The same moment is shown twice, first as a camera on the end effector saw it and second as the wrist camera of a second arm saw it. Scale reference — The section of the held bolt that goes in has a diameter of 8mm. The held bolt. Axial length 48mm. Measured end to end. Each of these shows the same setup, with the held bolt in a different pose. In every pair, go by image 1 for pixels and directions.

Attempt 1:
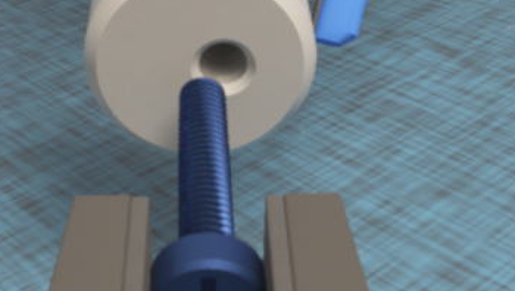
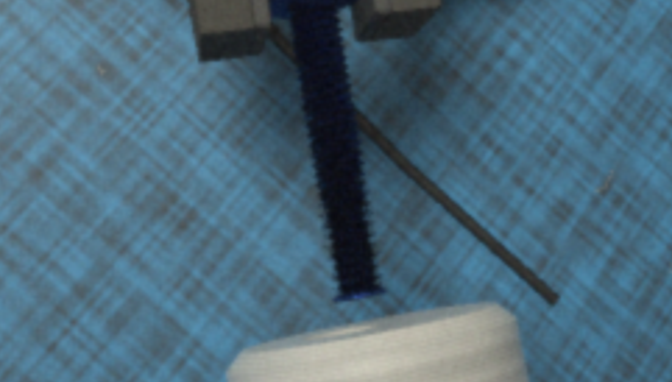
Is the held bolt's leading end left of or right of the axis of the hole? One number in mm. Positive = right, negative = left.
-3.7
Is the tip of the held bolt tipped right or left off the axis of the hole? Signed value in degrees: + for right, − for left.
0
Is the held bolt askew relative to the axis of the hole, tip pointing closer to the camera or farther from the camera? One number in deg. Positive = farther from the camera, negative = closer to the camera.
-1
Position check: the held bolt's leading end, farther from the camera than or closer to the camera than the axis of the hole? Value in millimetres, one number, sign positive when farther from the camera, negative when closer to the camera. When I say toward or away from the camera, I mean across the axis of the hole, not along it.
3.0
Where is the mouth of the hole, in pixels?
(223, 68)
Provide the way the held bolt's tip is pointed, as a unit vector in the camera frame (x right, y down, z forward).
[-0.02, -0.64, 0.77]

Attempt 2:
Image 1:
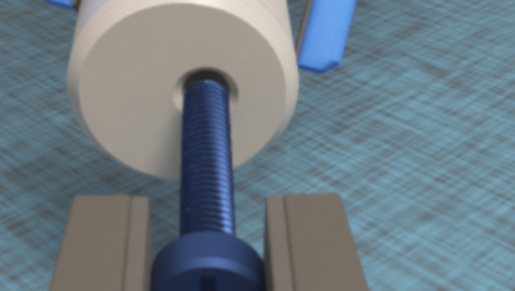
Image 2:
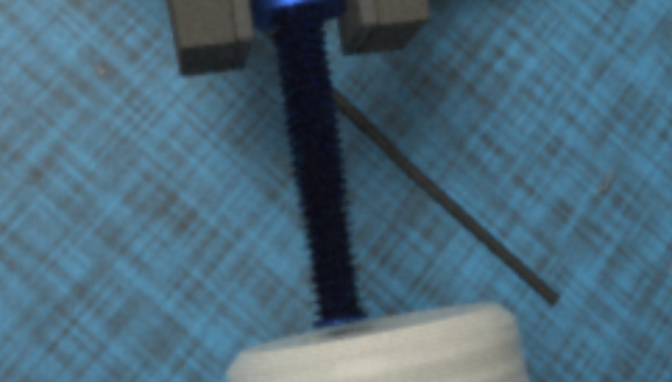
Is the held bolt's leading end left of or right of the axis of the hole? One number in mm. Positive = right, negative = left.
0.0
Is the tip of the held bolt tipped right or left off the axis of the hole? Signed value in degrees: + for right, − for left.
0
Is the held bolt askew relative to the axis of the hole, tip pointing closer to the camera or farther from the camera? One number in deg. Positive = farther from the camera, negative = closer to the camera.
0
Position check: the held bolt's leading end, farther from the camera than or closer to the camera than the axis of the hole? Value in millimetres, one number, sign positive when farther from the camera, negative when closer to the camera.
0.1
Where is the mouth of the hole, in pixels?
(205, 95)
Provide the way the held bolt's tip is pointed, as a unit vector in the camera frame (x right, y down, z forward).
[0.00, -0.63, 0.78]

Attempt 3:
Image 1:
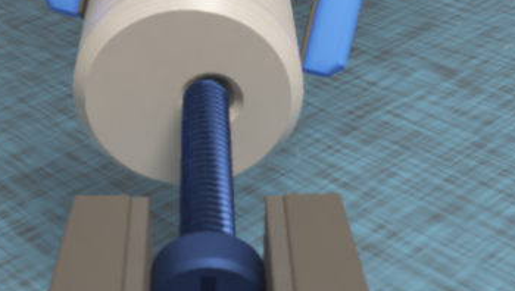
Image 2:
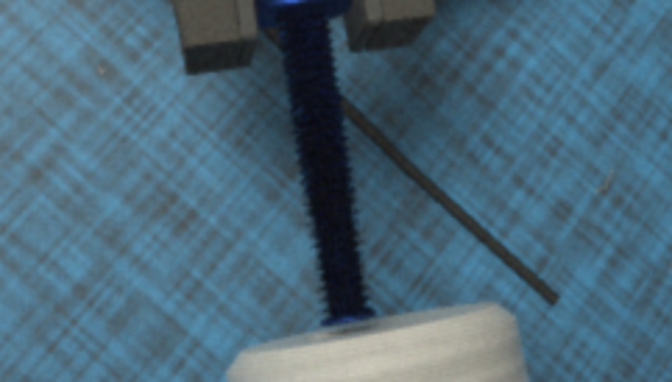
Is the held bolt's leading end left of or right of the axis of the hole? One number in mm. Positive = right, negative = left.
-0.9
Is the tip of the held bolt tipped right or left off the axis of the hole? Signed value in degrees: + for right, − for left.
0
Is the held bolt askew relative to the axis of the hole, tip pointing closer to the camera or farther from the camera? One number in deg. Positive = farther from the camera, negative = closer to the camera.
0
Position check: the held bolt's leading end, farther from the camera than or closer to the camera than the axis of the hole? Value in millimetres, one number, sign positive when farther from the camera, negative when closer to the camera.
-1.2
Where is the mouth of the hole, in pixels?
(211, 100)
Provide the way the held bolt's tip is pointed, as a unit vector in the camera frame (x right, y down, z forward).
[-0.01, -0.63, 0.78]
